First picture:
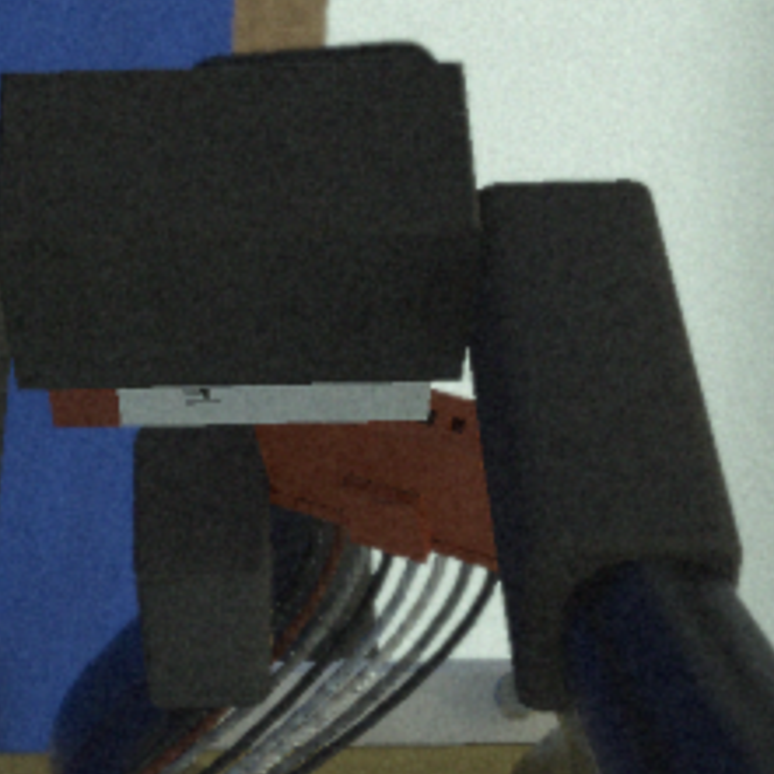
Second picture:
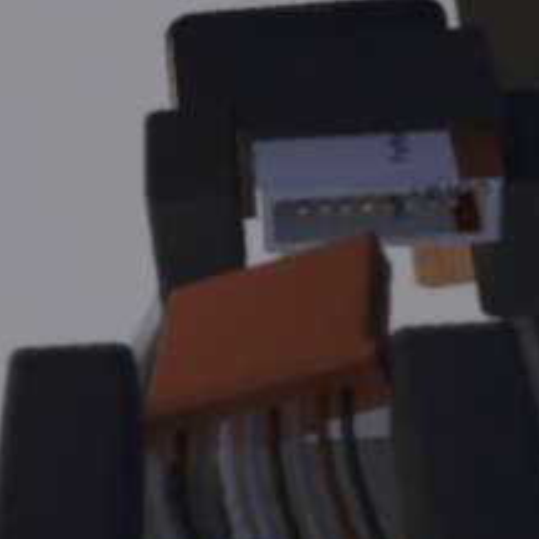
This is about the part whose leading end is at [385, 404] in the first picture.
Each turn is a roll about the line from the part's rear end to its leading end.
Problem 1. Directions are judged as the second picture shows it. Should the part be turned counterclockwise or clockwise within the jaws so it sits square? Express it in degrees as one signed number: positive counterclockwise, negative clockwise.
-23
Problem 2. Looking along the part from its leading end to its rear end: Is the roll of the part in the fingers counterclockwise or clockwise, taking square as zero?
Clockwise
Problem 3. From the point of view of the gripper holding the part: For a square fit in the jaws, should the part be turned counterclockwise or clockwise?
Clockwise
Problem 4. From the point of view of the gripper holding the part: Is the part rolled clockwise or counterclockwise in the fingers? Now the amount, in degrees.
Counterclockwise, 23°
